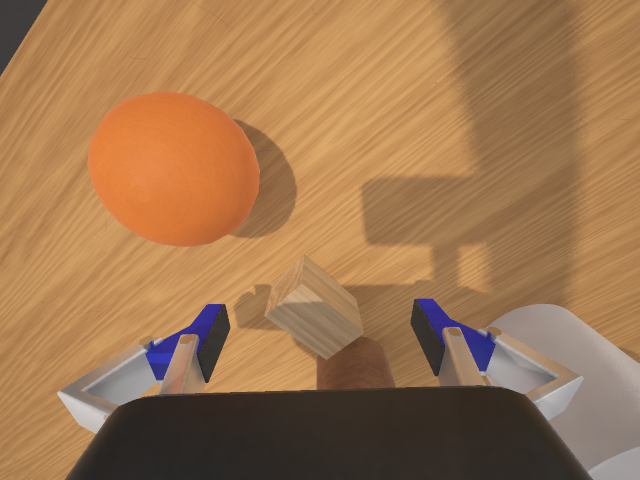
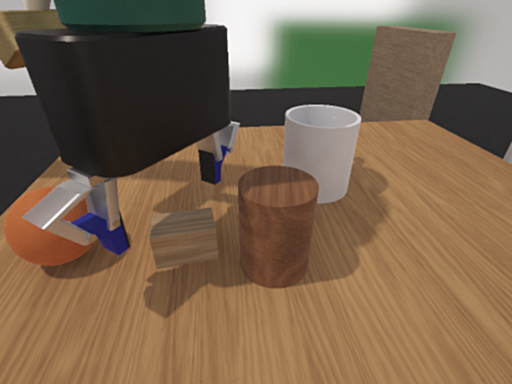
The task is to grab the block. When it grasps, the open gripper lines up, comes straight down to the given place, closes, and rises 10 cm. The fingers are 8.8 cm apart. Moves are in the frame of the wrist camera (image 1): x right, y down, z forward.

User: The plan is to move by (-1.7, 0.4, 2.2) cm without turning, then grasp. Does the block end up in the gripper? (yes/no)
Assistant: yes

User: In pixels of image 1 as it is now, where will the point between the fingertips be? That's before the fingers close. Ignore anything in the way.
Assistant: (290, 310)

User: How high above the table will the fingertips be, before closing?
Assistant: 1.7 cm

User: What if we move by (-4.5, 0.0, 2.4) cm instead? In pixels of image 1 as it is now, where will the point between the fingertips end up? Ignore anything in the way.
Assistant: (241, 301)

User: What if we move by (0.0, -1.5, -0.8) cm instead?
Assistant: (320, 284)

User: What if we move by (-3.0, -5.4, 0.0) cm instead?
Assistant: (256, 201)
